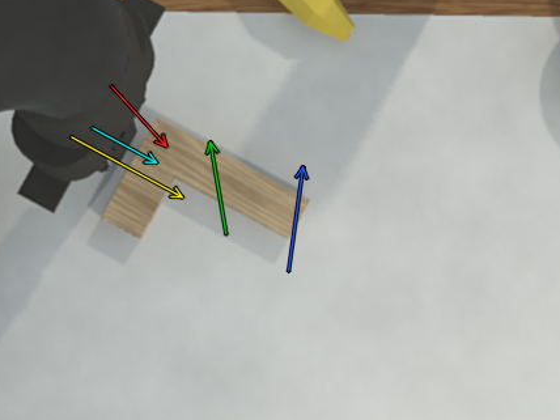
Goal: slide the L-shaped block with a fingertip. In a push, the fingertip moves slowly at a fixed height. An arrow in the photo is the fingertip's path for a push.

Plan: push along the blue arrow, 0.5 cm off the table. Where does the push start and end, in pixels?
From (288, 271) to (303, 167)

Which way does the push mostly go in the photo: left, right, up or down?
up

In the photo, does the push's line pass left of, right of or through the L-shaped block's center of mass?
Right of it

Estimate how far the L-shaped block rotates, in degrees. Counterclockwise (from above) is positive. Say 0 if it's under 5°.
38
